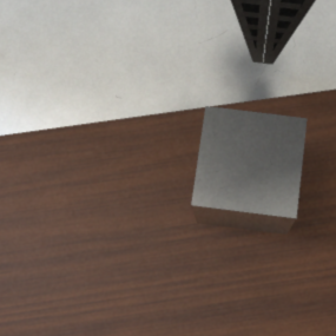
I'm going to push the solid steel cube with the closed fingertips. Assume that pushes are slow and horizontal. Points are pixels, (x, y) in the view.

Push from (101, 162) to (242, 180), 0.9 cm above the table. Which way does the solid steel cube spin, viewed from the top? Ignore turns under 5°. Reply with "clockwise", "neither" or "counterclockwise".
neither
